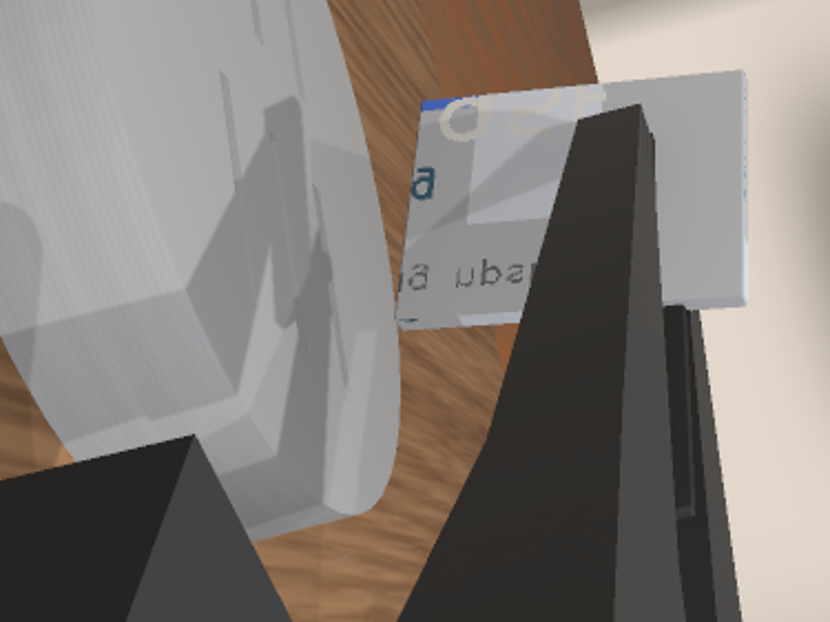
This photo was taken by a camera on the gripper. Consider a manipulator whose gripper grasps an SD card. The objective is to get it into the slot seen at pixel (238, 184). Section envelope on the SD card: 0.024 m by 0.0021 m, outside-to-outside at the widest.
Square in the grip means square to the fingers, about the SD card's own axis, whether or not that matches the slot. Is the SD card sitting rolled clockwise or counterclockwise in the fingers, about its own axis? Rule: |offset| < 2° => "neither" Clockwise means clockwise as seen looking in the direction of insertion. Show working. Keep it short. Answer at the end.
Across its leading end, its midline runs from [397, 325] to [424, 107]
Square in the fingers, that would run from [378, 284] to [439, 148]
So it's rolled about 27° counterclockwise
So: Counterclockwise

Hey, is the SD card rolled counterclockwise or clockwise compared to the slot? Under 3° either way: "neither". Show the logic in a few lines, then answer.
Across its leading end, its midline runs from [397, 325] to [424, 107]
Matched to the slot, that would run from [404, 333] to [417, 97]
So it's rolled about 9° clockwise
So: Clockwise

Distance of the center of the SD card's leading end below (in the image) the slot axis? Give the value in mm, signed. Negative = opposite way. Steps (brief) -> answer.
Leading end at [411, 212], slot at [238, 184]
Gap along the axis ≈ 15.3 mm
Pushed straight in, it lands at [256, 253]
Its miss has a component of 70.7 px toward the bottom of the picture
Scale that way ≈ 10.56 px/mm
Offset = 70.7 / 10.56 = 6.7 mm
So: 6.7

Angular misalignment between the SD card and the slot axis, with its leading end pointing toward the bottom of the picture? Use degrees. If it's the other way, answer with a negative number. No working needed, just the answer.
-9

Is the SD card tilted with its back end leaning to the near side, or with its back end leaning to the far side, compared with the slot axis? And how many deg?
10° to the near side

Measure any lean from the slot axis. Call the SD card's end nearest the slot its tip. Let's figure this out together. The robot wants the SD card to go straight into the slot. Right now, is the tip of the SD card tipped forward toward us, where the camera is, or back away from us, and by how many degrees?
Back away from us, 10 degrees.
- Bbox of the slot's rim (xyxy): [218, 68, 258, 307]
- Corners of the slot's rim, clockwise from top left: [218, 68], [228, 80], [258, 307], [249, 298]
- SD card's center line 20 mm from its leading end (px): [617, 194]
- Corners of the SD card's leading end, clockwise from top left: [420, 101], [427, 113], [400, 330], [393, 320]
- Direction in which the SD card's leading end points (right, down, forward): [-0.98, 0.08, 0.20]
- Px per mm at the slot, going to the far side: 2.9
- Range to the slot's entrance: 16.5 cm
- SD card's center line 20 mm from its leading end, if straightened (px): [615, 157]
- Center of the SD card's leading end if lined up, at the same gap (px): [392, 143]
